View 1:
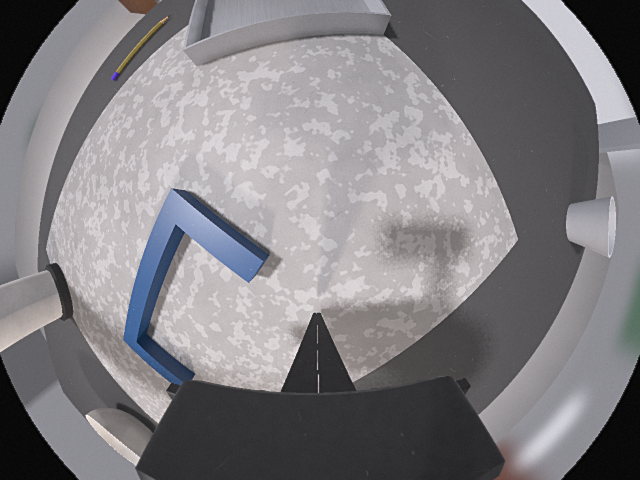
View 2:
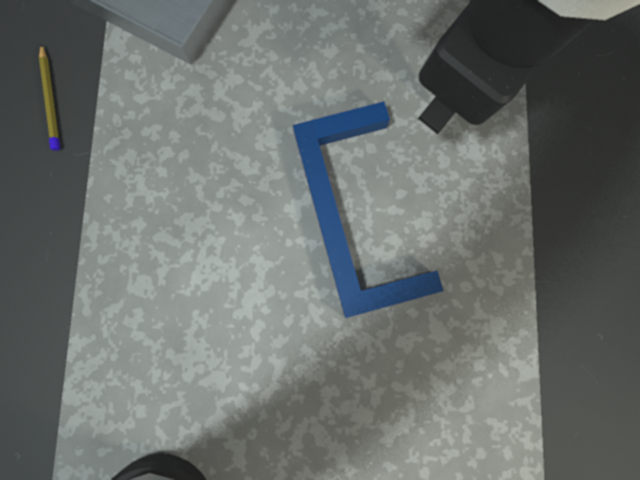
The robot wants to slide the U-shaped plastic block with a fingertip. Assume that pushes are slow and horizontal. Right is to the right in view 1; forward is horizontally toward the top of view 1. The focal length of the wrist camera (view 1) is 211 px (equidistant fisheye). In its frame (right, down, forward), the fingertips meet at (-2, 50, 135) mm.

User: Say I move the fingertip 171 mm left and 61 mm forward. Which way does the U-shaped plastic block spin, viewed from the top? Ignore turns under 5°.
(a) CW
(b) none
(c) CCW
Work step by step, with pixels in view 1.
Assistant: The push goes from (316, 314) to (119, 228).
In view 1, it goes mostly left.
The center of mass is at (162, 298).
The push's line passes above the center of mass.
Pushing left, above the center of mass, turns it counterclockwise.
Answer: c

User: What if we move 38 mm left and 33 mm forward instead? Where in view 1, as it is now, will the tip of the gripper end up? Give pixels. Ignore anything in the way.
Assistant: (257, 267)

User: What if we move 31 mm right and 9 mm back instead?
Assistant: (361, 324)

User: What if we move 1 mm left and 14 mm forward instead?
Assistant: (315, 295)
